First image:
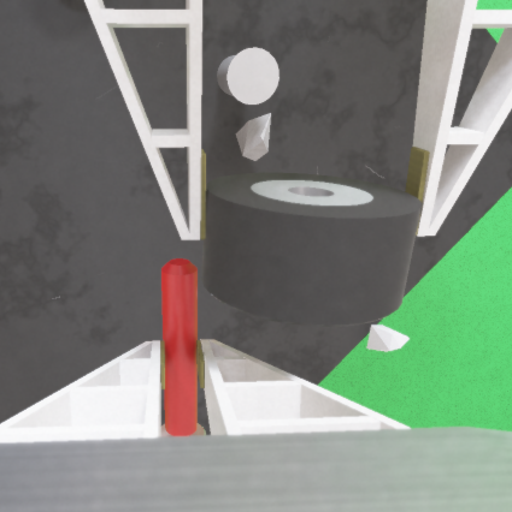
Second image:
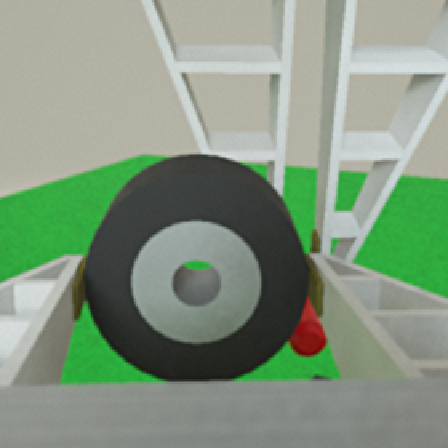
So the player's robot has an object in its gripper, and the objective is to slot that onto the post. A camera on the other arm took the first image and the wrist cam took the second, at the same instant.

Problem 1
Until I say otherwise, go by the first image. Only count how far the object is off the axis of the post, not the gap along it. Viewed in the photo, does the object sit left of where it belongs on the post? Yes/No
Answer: No
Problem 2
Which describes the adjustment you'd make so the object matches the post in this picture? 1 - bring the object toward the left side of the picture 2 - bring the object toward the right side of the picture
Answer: 1
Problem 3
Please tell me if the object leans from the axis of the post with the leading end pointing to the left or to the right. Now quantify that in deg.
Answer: 3° left
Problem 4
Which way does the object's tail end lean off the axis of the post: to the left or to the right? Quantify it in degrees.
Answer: 3° right
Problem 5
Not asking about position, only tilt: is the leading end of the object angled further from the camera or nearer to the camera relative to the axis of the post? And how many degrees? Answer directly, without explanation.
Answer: 1° nearer
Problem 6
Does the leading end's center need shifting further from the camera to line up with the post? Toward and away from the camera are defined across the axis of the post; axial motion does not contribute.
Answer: Yes
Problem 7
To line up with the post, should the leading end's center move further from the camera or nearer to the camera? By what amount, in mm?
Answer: 20.2 mm further
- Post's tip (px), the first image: [179, 261]
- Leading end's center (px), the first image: [299, 286]
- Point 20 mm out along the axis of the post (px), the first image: [178, 186]
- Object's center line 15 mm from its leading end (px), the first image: [307, 221]
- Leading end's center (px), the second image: [198, 249]
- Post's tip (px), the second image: [309, 342]
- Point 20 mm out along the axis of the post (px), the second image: [326, 383]
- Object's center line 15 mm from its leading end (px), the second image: [197, 272]
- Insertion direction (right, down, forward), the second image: [-0.05, -0.24, 0.97]
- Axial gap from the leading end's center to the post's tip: 1.9 mm
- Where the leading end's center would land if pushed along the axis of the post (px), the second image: [198, 247]
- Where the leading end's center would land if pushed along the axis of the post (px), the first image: [298, 294]
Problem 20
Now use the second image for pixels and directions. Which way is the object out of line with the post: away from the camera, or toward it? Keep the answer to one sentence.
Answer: It is out of line toward the camera.
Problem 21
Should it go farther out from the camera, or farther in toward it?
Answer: Farther out from the camera, 30.0 mm.
